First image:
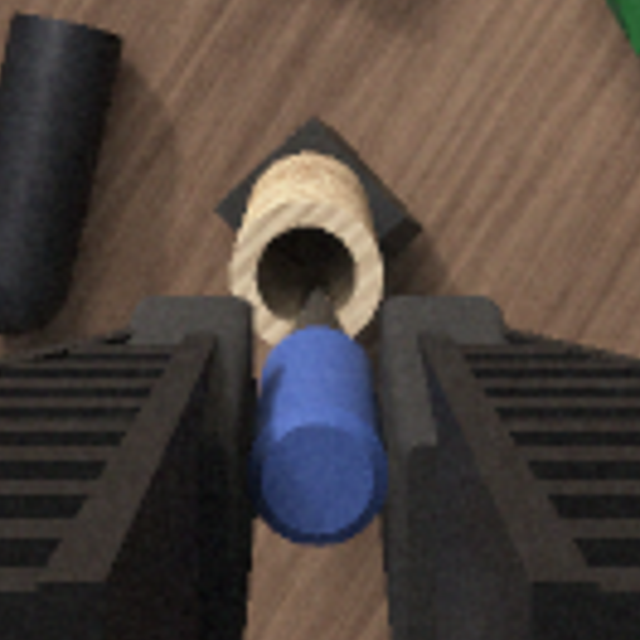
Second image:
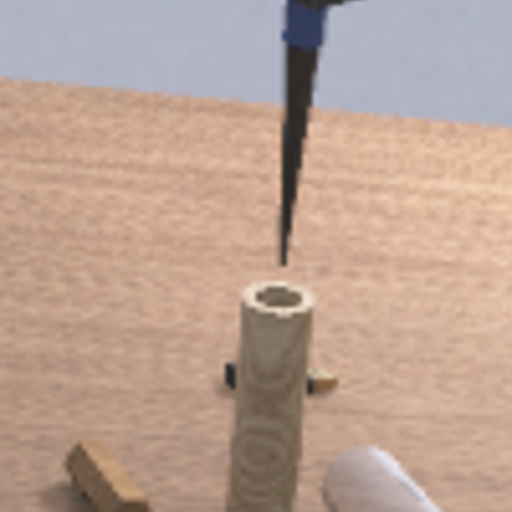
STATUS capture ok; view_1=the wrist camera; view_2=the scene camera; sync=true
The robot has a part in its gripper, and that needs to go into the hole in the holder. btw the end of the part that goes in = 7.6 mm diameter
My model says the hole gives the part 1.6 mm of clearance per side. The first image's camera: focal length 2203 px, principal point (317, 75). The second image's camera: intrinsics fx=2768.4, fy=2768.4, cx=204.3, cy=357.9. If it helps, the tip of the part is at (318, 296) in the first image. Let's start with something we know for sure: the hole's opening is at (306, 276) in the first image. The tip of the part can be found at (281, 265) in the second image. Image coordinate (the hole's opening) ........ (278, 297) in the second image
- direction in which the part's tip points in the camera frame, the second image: [-0.07, 0.89, 0.45]
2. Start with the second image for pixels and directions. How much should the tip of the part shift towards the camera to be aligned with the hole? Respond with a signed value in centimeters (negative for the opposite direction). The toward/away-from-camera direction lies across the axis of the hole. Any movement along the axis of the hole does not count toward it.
-0.15
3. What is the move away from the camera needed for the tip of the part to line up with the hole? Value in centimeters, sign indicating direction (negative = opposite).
0.15
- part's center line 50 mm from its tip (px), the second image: (302, 51)
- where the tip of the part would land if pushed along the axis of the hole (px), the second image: (279, 300)
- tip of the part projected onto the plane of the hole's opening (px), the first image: (318, 284)
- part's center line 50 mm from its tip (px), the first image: (317, 378)
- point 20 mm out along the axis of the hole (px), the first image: (305, 303)
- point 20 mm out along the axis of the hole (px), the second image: (285, 215)
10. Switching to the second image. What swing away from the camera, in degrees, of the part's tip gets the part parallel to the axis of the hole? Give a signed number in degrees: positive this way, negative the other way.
0
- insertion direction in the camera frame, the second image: [-0.06, 0.89, 0.46]
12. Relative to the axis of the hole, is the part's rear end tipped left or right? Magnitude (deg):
right, 1°
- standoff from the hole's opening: 0.85 cm
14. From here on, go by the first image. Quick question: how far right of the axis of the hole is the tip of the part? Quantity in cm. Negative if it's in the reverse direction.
0.12
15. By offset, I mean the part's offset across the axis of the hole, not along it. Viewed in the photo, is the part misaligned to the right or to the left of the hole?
Right
